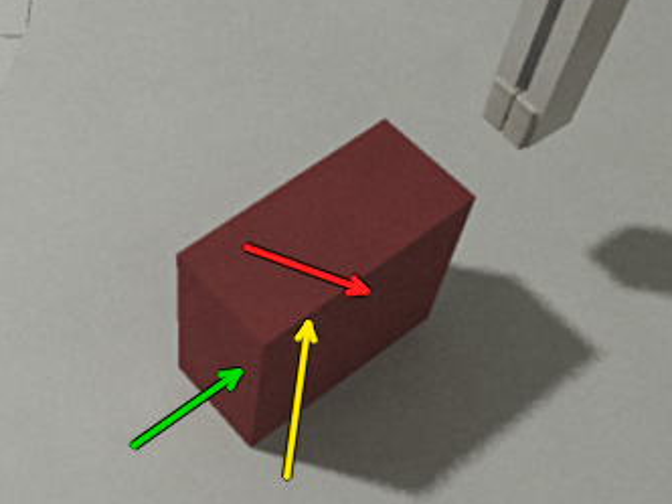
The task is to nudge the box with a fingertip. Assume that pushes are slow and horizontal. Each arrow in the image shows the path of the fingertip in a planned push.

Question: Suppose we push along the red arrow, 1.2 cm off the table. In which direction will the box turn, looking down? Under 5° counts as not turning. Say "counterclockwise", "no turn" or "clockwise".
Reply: clockwise
